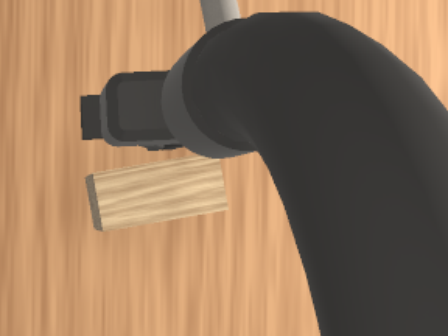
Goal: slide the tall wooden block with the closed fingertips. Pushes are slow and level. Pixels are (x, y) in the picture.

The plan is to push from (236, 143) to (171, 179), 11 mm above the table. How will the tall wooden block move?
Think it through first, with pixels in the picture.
In the picture, it goes mostly left.
The center of mass is at (152, 192). Projected to the push's height, it's at (147, 193).
The push's line passes through the center of mass.
Pushing left, through the center of mass, slides it with almost no turn.
Answer: It slides along with almost no turn.
